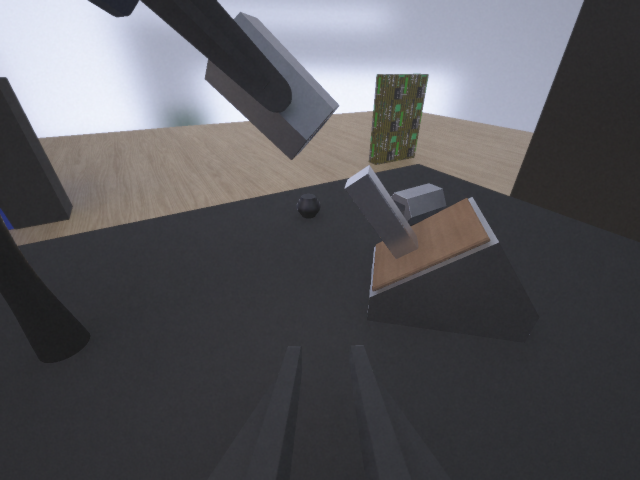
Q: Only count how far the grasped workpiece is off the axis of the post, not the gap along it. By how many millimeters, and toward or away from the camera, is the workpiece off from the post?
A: 13.0 mm toward the camera.

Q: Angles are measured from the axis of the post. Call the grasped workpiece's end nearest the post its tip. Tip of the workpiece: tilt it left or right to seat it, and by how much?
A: Left by 10°

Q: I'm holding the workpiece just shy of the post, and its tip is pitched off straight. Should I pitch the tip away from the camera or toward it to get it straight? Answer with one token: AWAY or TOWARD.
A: AWAY

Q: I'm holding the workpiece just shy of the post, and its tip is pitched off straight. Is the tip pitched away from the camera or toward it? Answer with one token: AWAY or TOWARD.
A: TOWARD

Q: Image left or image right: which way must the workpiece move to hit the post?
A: Image right

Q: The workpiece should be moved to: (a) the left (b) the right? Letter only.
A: b
